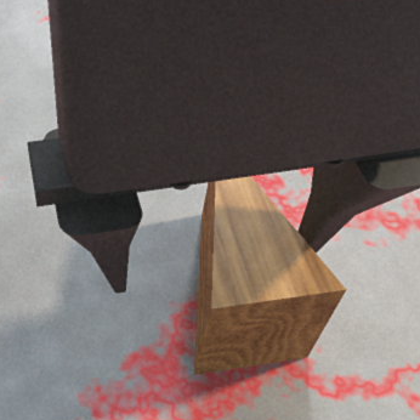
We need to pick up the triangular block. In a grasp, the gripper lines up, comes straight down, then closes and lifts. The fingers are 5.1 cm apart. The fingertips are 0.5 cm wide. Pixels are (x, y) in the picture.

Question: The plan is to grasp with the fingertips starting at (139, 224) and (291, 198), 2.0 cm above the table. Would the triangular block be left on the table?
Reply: No.
